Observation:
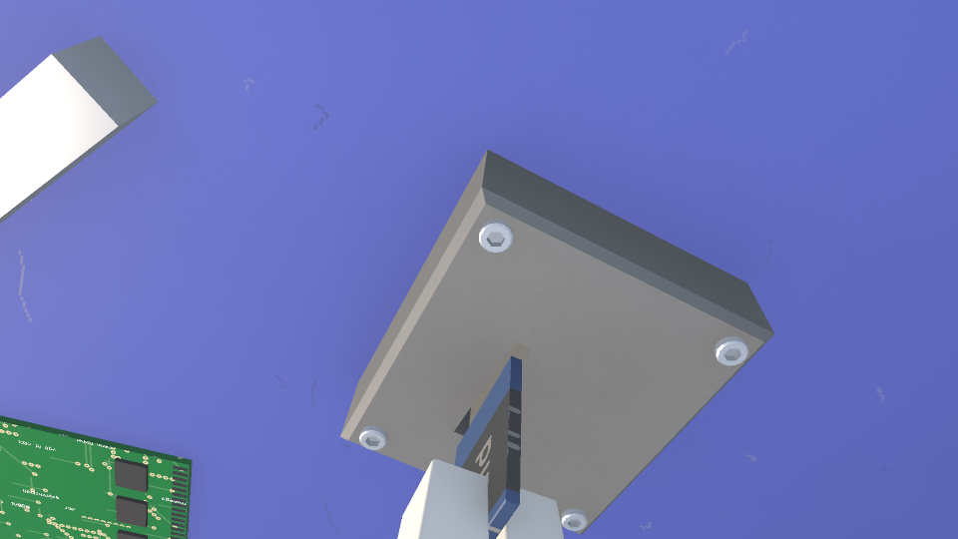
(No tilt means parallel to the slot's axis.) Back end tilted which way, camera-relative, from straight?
Toward the camera.

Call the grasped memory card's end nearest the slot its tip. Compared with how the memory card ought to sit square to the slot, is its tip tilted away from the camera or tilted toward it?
Away from the camera

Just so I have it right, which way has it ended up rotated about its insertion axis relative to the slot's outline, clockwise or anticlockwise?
Anticlockwise

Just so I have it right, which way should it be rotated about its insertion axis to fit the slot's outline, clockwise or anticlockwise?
Clockwise

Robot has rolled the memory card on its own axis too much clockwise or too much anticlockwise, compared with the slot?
anticlockwise

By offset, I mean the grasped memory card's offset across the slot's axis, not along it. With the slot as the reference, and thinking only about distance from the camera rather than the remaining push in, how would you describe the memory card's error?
Further from the camera than the target

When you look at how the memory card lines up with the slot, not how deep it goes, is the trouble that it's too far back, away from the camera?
Yes
